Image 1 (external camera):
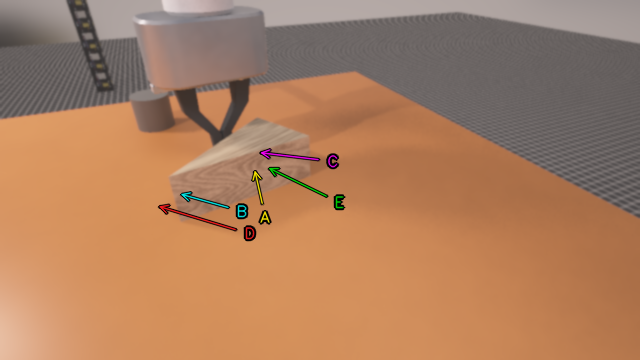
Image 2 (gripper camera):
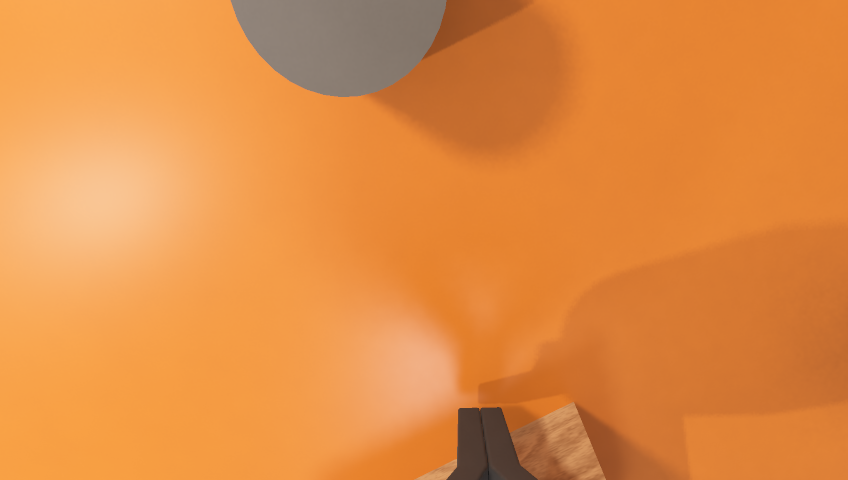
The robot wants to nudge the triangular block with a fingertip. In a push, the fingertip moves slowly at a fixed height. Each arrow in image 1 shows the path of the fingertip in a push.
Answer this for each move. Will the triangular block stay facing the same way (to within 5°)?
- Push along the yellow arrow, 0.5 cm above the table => Yes
